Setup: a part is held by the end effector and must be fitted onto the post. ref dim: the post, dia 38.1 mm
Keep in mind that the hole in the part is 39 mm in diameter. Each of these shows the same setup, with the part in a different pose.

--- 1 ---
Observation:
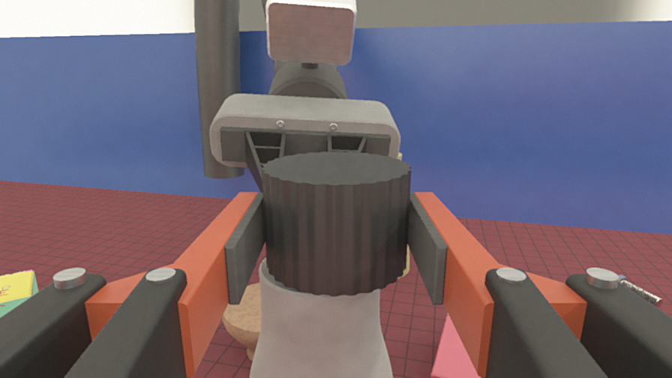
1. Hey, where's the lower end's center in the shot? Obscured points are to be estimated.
x=336, y=260

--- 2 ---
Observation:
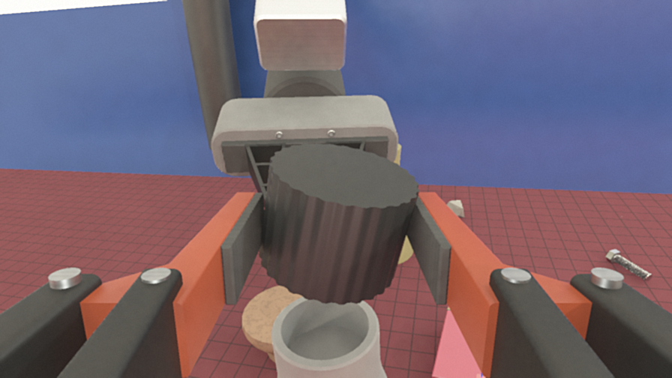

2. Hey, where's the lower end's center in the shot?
x=327, y=257

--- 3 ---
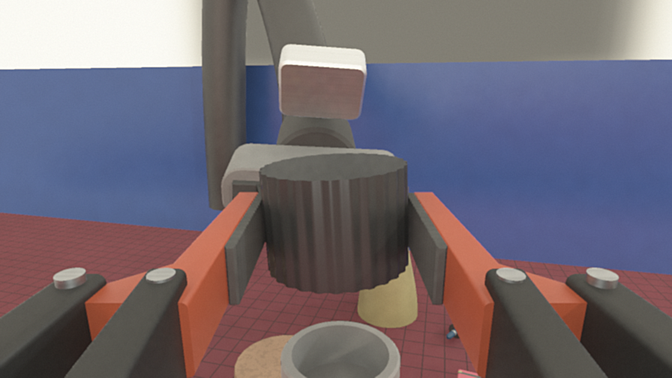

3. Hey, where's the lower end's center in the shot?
x=338, y=260

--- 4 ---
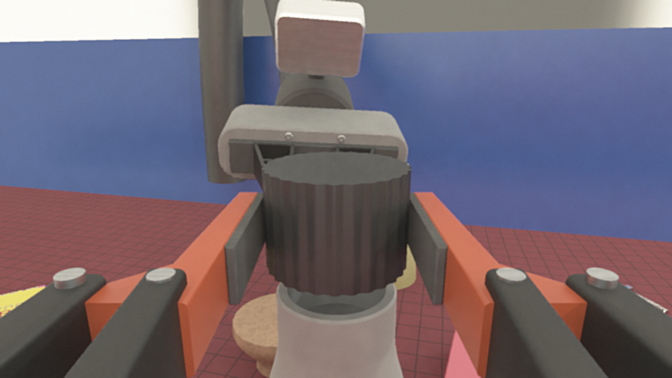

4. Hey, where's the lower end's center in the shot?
x=336, y=260

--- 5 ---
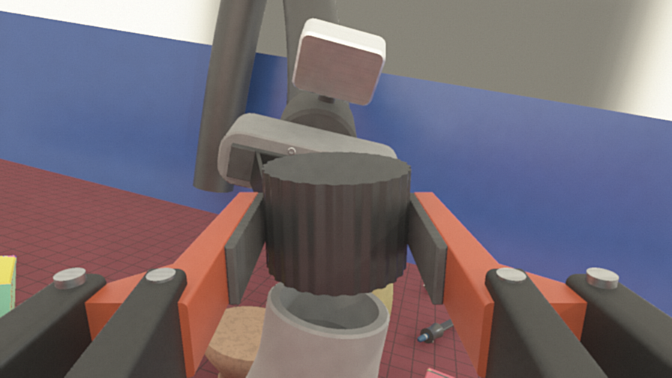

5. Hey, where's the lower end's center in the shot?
x=336, y=260

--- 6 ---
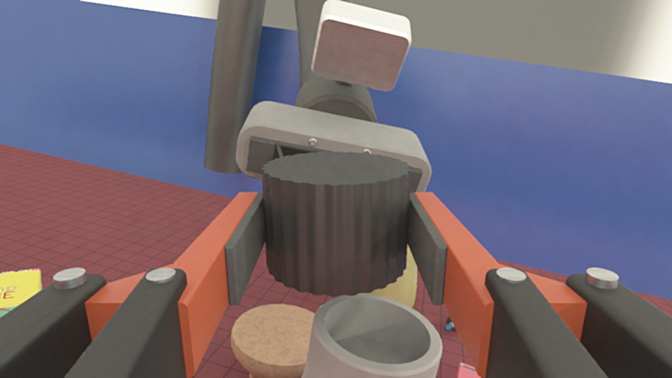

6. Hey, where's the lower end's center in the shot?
x=336, y=260

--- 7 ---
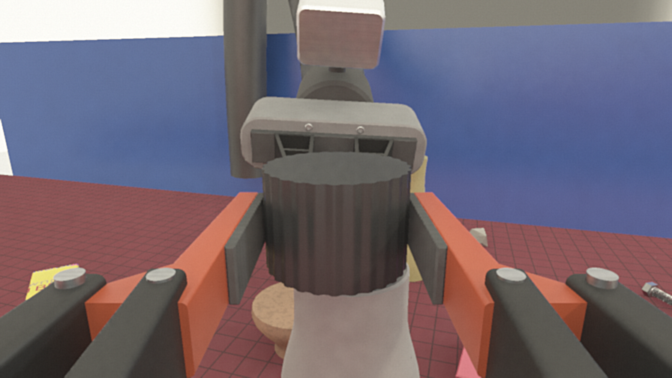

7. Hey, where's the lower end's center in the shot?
x=336, y=260

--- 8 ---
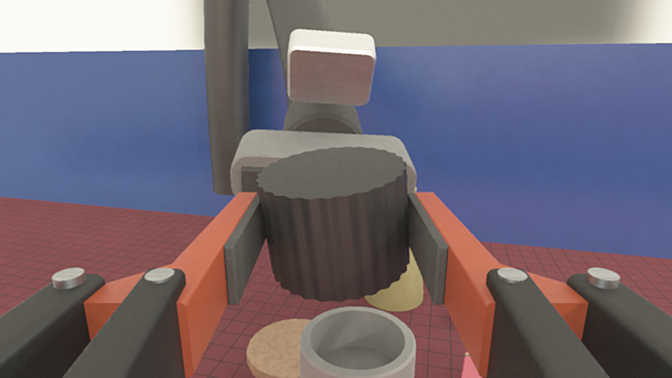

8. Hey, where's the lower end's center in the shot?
x=340, y=258
